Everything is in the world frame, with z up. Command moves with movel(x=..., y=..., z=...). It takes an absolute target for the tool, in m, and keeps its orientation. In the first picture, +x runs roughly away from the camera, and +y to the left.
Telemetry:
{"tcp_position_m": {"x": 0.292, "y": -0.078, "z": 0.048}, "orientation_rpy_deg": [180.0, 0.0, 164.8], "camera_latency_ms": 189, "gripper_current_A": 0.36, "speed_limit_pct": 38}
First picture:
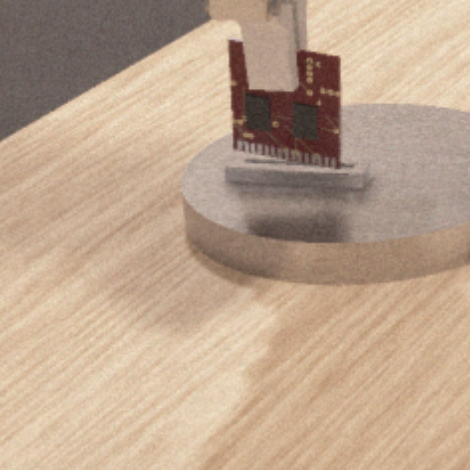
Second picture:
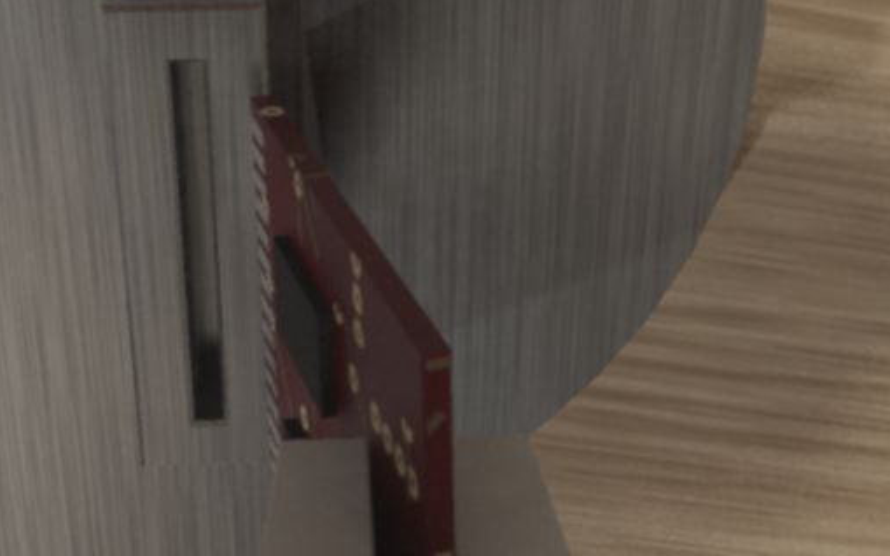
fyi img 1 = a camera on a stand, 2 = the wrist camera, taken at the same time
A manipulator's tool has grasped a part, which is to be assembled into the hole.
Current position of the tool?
{"x": 0.292, "y": -0.078, "z": 0.048}
